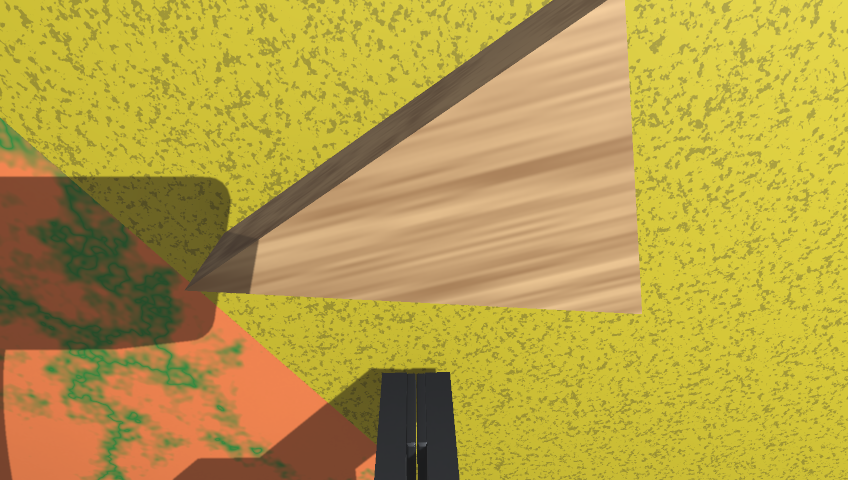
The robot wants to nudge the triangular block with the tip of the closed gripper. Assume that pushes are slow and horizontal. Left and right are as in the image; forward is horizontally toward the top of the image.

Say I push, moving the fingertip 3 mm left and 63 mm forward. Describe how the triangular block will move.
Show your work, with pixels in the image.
The push goes from (416, 393) to (392, 123).
In the image, it goes mostly up.
The center of mass is at (467, 193). Projected to the push's height, it's at (464, 181).
The push's line passes left of the center of mass.
Pushing up, left of the center of mass, turns it clockwise.
Answer: It slides, and turns clockwise by about 35° (seen from above).
